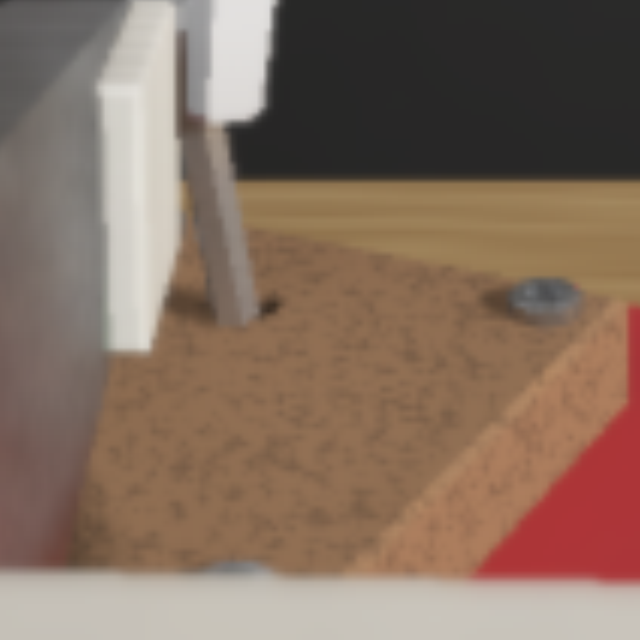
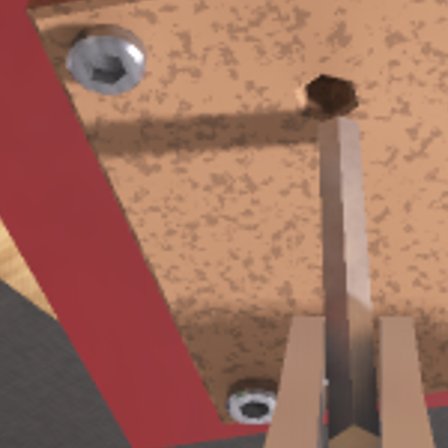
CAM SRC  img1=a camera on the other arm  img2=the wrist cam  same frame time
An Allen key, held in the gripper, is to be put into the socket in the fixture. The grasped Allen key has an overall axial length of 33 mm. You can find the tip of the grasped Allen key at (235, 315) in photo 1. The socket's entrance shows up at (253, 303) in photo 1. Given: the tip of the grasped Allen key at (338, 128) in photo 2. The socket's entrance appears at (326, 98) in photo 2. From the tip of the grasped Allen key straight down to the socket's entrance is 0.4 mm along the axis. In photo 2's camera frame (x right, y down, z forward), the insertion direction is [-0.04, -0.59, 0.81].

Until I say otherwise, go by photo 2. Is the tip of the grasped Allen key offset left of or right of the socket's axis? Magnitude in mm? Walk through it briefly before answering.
Leading end at (338, 128), socket at (326, 98)
Gap along the axis ≈ 0.4 mm
Pushed straight in, it lands at (338, 125)
Its miss has a component of 10.9 px right
Scale that way ≈ 11.06 px/mm
Offset = 10.9 / 11.06 = 1.0 mm
Answer: Right, 1.0 mm
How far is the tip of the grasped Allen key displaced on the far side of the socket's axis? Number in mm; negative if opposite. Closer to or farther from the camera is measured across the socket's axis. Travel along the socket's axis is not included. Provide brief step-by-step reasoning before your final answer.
Photo 2: leading end at (338, 128), socket at (326, 98)
Photo 1: leading end at (235, 315), socket at (253, 303)
Let g be the gap along the axis, d the offset away from photo 2's camera, and s the offset to the right in photo 2
s ≈ 1.0 mm
In photo 2 it looks 2.7 mm out along the axis: 0.65 g + 0.76 d - 0.01 s = 2.7
In photo 1 it looks -0.9 mm out along the axis: 0.9 g - 0.31 d - 0.31 s = -0.9
Solving: g = 0.4 mm, d = 3.2 mm
Answer: 3.2
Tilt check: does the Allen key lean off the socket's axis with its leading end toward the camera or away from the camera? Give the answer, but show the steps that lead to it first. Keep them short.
If it were straight, the Allen key would be seen about 42° from end-on
It's seen about 51° from end-on
Its rear end leans 51 - 42 = 9° away from the camera, so its leading end points toward the camera
Answer: Toward
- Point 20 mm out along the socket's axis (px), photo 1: (237, 96)
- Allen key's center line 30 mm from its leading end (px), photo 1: (177, 14)
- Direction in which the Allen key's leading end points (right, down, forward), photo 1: [0.12, 0.88, 0.47]
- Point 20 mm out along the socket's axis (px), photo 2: (329, 274)
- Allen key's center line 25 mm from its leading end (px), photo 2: (351, 389)
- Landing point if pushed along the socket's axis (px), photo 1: (236, 319)
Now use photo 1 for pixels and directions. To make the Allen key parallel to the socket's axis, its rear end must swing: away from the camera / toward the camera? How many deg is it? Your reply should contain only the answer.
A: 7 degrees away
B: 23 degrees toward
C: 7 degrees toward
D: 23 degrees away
A
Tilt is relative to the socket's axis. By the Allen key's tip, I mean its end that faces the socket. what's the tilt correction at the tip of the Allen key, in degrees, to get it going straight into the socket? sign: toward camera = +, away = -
+7°
